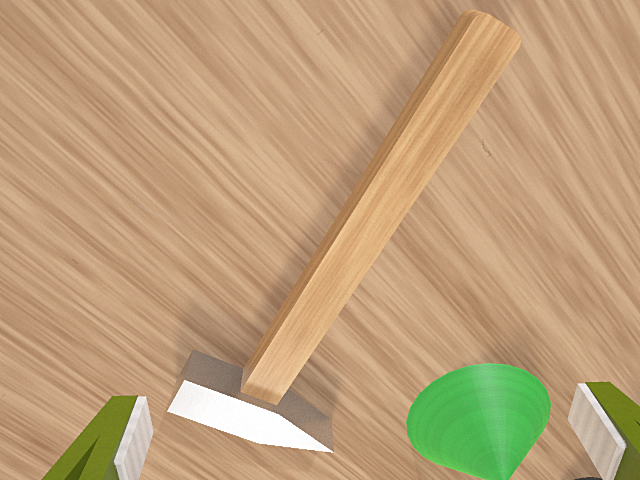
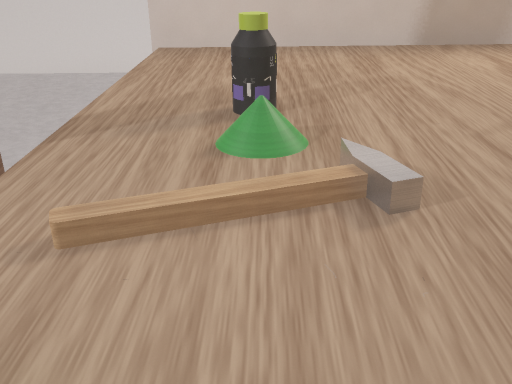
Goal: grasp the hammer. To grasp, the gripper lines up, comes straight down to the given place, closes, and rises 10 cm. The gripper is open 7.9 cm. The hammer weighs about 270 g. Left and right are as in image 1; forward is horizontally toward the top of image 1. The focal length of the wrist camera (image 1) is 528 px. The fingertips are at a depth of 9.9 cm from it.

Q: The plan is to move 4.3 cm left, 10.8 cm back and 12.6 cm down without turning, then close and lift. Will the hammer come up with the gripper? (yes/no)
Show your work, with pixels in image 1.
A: Open fingertips: (158, 382) and (320, 377)
Their height above the table: 0.6 cm
Way in: clear.
The fingers overlap it by 1.5 cm from their tips.
Width at the pads: 5.6 cm
Once gripped, the pads press on it about 25° from head-on.
Weight: about 270 g
Center of mass: (257, 384), 1.2 cm horizontally from the middle of where it's gripped
The pads can hold that.
Answer: yes
